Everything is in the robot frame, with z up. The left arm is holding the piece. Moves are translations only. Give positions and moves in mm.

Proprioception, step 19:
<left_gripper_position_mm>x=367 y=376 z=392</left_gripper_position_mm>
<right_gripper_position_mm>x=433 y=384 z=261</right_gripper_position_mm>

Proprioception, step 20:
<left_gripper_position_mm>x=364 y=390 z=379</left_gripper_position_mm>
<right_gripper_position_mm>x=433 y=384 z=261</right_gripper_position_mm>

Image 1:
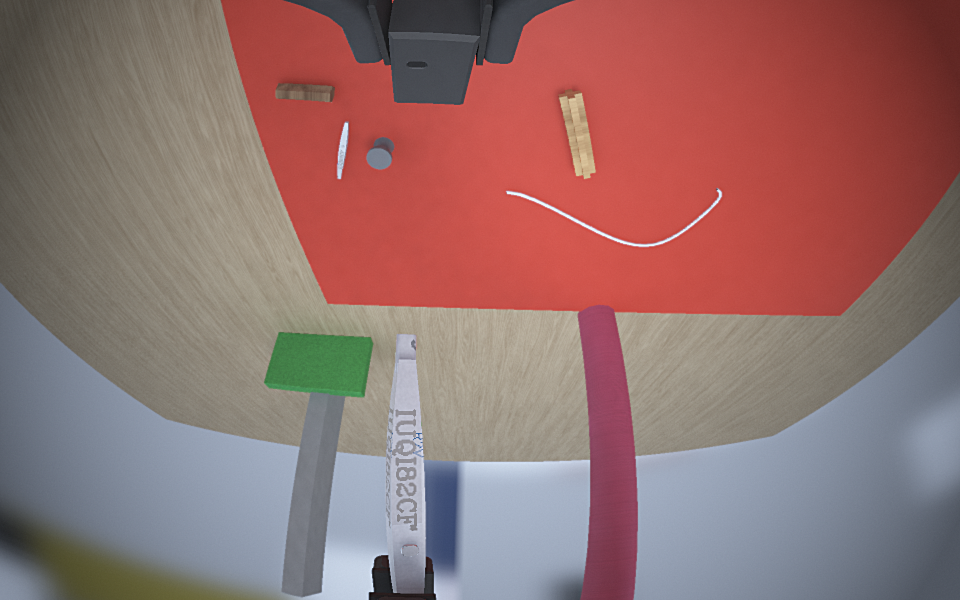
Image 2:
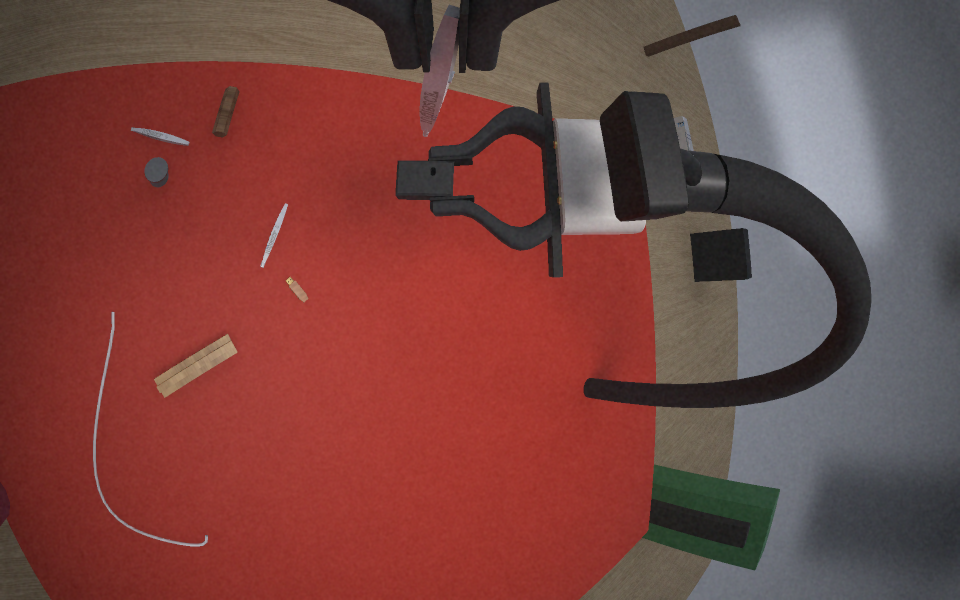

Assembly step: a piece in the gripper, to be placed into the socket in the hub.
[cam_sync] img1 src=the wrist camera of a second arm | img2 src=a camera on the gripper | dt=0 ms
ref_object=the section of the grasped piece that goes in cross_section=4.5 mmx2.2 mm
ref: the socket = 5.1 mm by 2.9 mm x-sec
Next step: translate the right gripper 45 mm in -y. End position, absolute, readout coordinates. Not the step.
x=433 y=339 z=261
